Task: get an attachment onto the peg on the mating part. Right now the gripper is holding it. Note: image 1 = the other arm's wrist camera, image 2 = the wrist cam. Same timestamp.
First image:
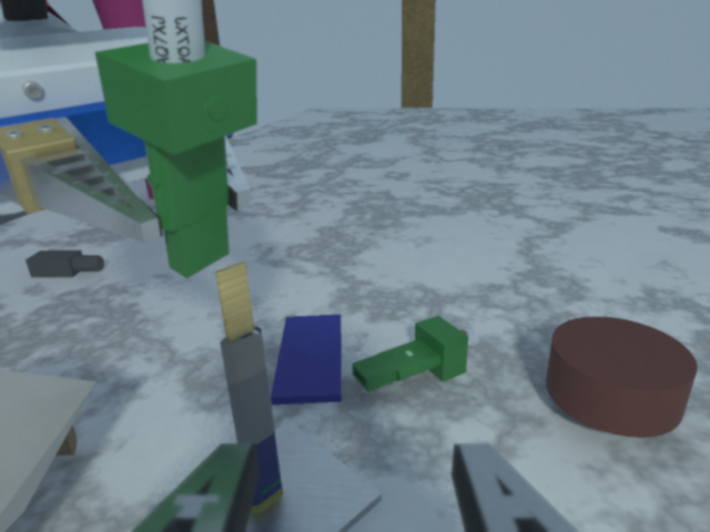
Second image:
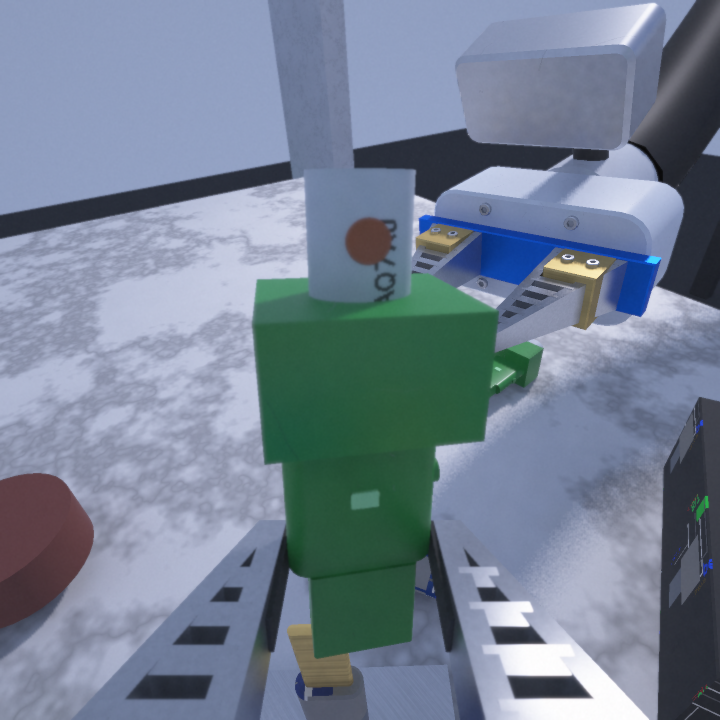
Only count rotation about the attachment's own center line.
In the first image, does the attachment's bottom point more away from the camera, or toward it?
away
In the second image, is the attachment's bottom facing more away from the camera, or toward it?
away
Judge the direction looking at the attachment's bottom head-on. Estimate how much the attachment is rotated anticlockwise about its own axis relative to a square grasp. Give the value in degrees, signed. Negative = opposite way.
-11
